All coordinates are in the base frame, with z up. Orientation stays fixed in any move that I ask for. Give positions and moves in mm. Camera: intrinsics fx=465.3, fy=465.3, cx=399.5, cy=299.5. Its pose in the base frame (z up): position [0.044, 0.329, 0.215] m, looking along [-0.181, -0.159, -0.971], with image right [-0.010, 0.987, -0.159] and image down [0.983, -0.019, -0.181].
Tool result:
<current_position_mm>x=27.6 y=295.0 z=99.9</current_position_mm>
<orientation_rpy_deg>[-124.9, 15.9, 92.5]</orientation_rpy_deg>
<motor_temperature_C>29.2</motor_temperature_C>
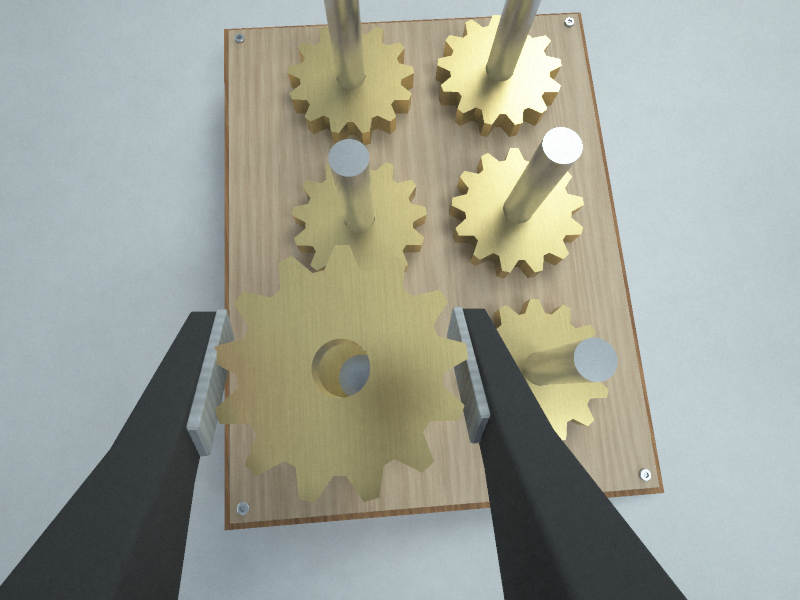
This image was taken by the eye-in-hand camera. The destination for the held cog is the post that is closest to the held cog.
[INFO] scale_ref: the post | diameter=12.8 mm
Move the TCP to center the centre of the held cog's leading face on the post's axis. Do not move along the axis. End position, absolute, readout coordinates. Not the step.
x=28.6 y=297.7 z=99.4
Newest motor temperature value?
29.2 C
